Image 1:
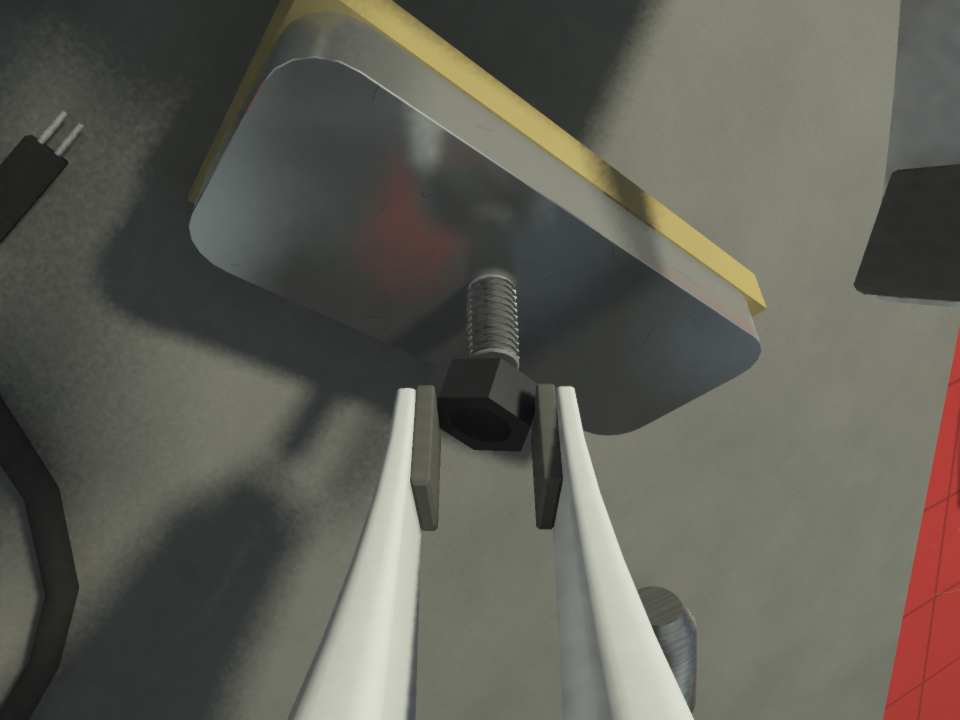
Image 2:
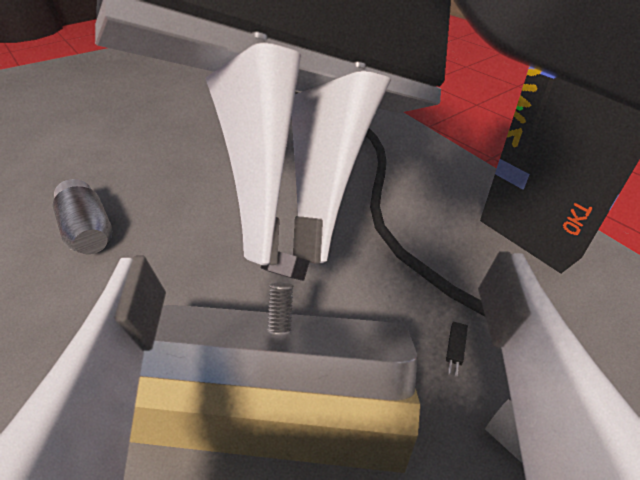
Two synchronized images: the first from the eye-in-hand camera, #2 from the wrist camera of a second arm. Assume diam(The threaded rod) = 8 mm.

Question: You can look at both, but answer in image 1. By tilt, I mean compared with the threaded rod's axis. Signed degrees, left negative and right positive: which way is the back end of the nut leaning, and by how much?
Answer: -15.6°
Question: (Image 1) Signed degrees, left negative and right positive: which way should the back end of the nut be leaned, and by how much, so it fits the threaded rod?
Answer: +15.6°
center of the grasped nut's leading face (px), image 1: (493,385)
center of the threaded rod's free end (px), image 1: (492,367)
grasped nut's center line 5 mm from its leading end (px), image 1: (484,414)
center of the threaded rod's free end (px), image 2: (281,284)
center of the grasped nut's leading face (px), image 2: (282,274)
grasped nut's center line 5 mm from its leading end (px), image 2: (286,259)
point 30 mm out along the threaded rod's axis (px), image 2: (286,191)
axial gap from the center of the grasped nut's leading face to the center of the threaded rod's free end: 0.3 cm
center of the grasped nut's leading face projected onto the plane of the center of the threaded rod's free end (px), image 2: (281,284)
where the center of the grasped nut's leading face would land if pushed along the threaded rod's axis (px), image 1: (492,367)
